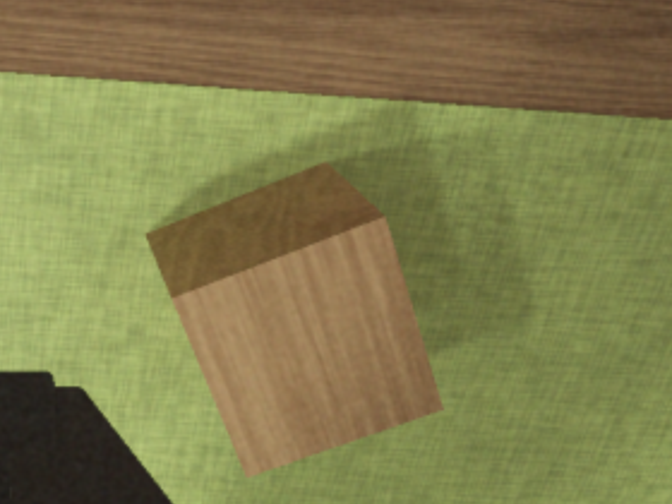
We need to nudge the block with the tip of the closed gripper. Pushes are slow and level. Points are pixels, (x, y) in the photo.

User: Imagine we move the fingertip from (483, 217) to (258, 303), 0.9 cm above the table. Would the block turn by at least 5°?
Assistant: No

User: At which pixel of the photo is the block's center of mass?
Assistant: (286, 317)
